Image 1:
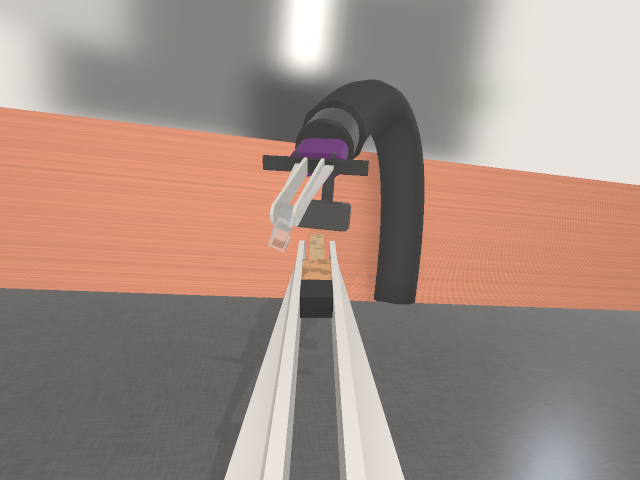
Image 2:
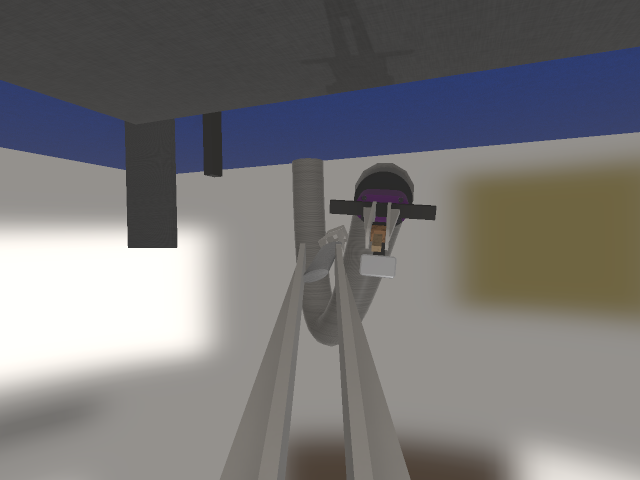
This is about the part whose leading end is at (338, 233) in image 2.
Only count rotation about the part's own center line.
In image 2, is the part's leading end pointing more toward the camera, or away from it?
Away
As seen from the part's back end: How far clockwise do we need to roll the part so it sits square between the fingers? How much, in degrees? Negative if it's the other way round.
24.2
